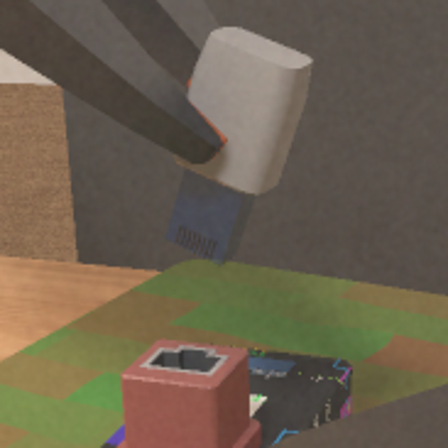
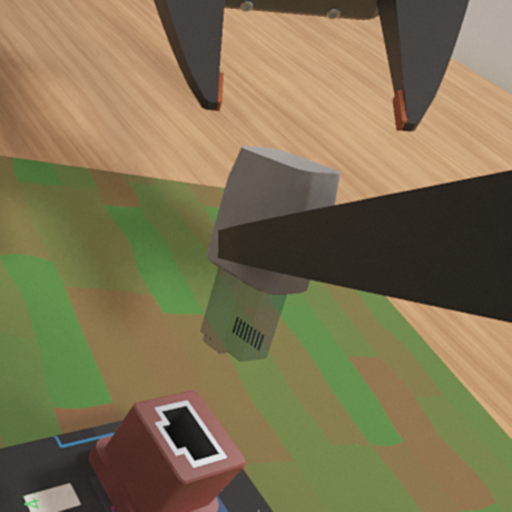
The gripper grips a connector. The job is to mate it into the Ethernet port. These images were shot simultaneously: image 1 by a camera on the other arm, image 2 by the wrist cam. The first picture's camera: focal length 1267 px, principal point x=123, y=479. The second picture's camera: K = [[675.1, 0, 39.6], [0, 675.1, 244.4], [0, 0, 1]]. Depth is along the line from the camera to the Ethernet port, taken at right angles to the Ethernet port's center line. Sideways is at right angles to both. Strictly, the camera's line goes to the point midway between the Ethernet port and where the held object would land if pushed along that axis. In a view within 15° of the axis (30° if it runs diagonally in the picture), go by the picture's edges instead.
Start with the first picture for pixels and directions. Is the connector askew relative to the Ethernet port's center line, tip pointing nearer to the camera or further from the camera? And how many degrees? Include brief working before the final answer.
If it were straight, the connector would be seen about 72° from end-on
It's seen about 65° from end-on
Its tail end leans 72 - 65 = 7° nearer to the camera, so its tip points further from the camera
=> Further, 7°
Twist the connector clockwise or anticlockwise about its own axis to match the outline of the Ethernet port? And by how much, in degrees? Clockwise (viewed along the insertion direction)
Anticlockwise, 4°
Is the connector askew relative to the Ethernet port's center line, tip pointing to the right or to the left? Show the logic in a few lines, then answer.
Tip at x=200, y=248
30 mm back along its center line: x=249, y=88
If it were straight, that would be at x=193, y=76
The difference has a component of 54.4 px to the right
At about 5.99 px/mm, that's 54.4 / 5.99 = 9.1 mm
Its tail end leans asin(9.1 / 30) = 18° that way, so its tip points to the left
=> Left
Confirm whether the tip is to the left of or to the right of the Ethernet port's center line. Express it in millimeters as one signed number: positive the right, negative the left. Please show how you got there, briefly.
Tip at x=200, y=248, Ethernet port at x=185, y=361
Gap along the axis ≈ 22.7 mm
Pushed straight in, it lands at x=205, y=363
Its miss has a component of 20.0 px to the right
Scale that way ≈ 5.29 px/mm
Offset = 20.0 / 5.29 = 3.8 mm
=> 3.8
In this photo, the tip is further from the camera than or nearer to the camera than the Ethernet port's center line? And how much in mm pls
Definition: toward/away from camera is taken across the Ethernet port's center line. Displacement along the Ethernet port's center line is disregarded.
Nearer, 1.6 mm
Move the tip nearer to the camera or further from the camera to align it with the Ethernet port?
Further
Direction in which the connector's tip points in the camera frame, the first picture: [-0.23, 0.78, 0.58]
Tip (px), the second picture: x=232, y=345
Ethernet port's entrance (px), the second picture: x=190, y=432
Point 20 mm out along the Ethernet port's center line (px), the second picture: x=238, y=370
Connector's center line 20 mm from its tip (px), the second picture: x=261, y=249
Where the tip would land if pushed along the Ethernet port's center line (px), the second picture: x=179, y=416
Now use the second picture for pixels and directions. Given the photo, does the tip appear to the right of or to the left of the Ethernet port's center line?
Left
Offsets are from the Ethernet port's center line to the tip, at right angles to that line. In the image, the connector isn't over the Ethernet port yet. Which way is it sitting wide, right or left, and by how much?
Left, 3.7 mm
